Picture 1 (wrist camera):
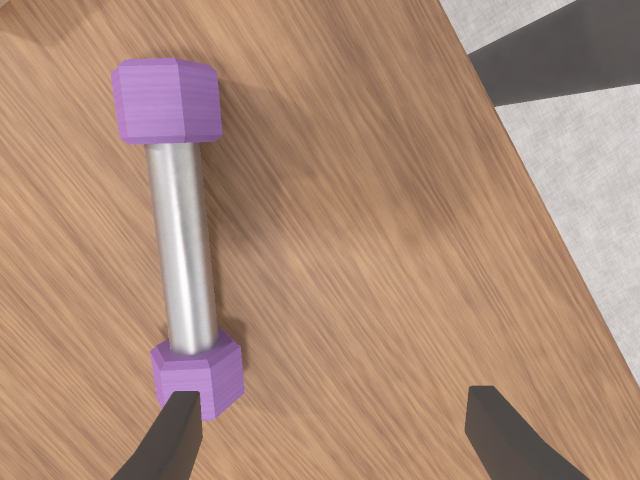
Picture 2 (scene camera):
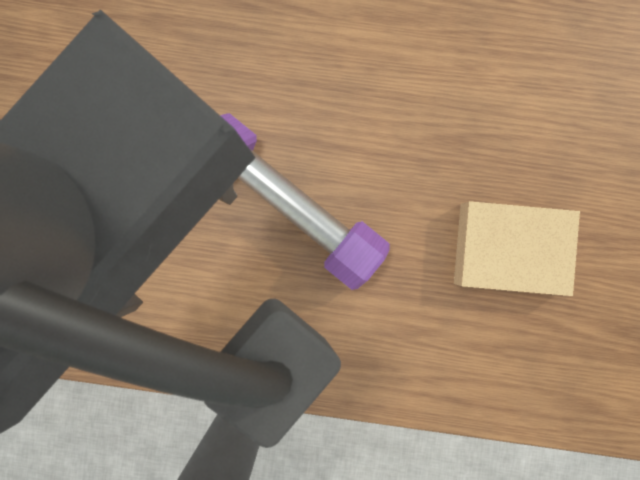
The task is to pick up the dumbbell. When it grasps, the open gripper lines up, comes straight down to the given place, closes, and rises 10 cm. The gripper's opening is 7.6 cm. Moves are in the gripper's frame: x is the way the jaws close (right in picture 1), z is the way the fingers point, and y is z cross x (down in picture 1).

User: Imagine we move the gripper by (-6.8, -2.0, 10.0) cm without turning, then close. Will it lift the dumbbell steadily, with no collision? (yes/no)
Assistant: yes

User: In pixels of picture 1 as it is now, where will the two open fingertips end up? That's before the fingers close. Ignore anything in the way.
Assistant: (105, 253) and (259, 253)

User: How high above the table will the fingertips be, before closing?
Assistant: 1.4 cm

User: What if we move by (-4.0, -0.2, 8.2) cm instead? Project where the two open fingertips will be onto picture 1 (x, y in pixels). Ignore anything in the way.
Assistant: (154, 301) and (317, 300)

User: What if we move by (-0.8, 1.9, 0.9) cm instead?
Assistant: (187, 451) and (426, 445)
